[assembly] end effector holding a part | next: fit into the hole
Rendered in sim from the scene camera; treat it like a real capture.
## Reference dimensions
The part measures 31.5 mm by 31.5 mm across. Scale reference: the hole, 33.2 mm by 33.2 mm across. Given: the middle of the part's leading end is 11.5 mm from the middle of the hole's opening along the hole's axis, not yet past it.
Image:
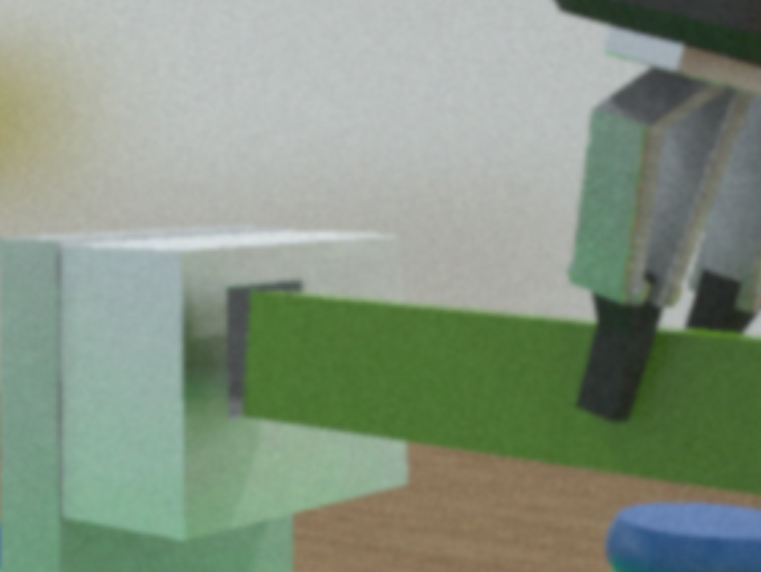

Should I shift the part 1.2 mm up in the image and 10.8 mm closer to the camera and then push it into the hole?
Not yet. That move goes the wrong way. Tilt the part's tail end 5° closer to the camera, pivoting on its leading end. Twist it 5° counterclockwise, as seen from its tail end. Move the part 1.2 mm up in the image and 10.8 mm farther from the camera. Then push it straight in.

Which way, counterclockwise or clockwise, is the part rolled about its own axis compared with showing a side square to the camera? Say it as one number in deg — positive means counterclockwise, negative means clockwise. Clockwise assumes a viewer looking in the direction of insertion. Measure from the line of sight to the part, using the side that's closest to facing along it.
4
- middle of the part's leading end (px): [278, 353]
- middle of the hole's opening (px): [266, 347]
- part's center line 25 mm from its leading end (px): [366, 364]
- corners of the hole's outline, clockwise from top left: [228, 288], [302, 281], [304, 403], [229, 416]
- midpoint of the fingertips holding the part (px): [644, 412]
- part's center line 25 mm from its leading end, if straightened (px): [361, 361]
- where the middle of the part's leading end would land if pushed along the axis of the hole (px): [242, 349]
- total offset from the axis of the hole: 10.8 mm
